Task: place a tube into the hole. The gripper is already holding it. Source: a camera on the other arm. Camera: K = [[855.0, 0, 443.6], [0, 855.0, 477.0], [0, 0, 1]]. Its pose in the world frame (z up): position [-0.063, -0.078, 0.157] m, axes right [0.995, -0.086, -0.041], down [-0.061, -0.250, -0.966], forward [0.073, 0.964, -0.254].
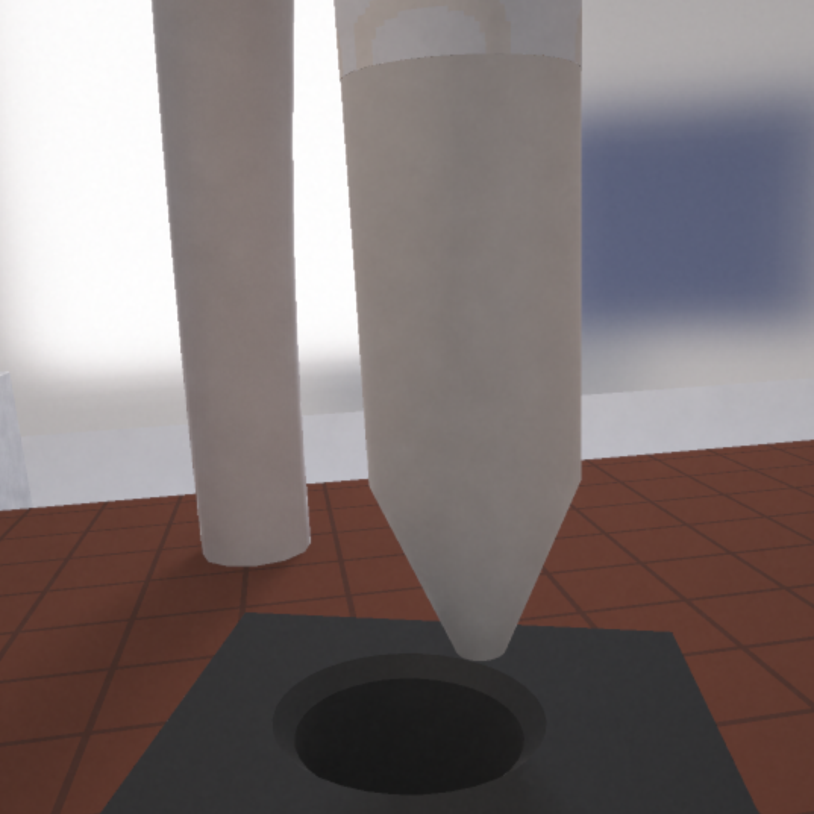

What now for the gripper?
Swing the tube's tail end 4° to the right and 2° further from the camera, pivoting on its leading end. Shift the tube 0.6 cm to the left and 0.3 cm nearer to the camera. Then slide it straight in.
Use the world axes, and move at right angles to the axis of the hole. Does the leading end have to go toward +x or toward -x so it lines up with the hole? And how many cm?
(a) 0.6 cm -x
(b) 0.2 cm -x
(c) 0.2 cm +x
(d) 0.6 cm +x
a
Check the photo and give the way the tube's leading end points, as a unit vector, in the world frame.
[0.01, 0.02, -1.00]
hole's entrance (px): [410, 713]
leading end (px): [480, 648]
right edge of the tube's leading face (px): [505, 648]
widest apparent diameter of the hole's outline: 230 px
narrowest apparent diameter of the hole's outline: 118 px
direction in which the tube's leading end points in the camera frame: [0.04, 0.96, 0.28]
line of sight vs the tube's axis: 63°
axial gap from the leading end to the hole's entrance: 0.5 cm
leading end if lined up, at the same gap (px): [411, 661]
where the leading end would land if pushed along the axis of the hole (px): [479, 698]
